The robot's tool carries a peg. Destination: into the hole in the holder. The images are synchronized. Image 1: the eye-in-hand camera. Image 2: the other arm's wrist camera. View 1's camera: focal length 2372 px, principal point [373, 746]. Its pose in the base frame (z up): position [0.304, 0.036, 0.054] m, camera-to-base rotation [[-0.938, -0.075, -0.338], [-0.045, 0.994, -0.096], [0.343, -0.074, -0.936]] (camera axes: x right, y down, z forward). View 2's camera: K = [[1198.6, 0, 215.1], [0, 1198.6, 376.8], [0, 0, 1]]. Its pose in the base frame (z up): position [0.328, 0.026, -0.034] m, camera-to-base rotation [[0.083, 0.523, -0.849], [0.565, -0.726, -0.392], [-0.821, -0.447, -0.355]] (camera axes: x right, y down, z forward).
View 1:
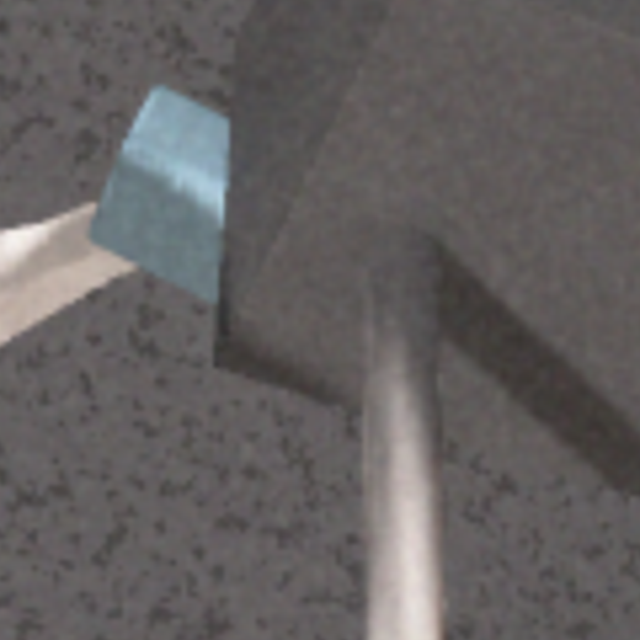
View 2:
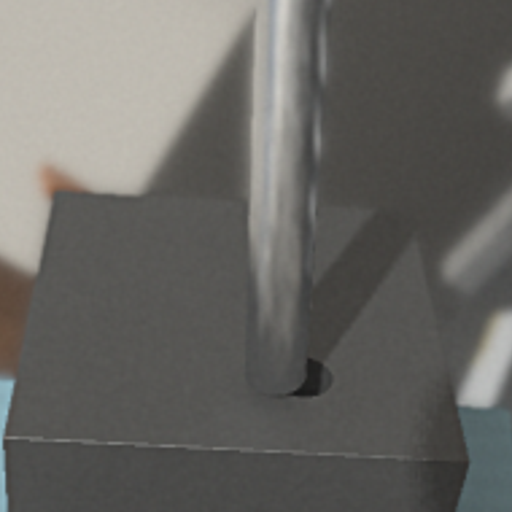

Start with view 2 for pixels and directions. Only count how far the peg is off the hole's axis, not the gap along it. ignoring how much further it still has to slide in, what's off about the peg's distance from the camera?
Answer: it's too close

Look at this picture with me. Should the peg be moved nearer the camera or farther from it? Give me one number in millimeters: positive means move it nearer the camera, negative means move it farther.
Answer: -1.1 mm

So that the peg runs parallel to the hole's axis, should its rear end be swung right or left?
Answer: Right

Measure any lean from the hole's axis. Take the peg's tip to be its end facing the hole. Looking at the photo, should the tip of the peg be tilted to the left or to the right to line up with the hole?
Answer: To the left.

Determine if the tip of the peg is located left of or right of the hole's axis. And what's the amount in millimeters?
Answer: 1.8 mm left

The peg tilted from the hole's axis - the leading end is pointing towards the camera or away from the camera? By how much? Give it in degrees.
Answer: 2 degrees away
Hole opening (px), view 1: [401, 280]
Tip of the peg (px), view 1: [401, 260]
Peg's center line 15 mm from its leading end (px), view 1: [402, 441]
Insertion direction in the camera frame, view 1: [0.01, -0.79, 0.61]
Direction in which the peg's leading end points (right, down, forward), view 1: [0.00, -0.75, 0.67]
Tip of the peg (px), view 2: [274, 374]
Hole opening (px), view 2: [301, 376]
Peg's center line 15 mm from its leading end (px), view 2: [284, 181]
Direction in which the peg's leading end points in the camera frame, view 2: [0.00, 0.75, 0.66]
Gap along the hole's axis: 0.8 mm
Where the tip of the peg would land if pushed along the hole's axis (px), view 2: [273, 383]
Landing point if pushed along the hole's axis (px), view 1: [401, 251]

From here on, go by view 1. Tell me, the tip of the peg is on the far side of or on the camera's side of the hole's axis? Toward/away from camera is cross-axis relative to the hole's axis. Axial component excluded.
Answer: Camera's side
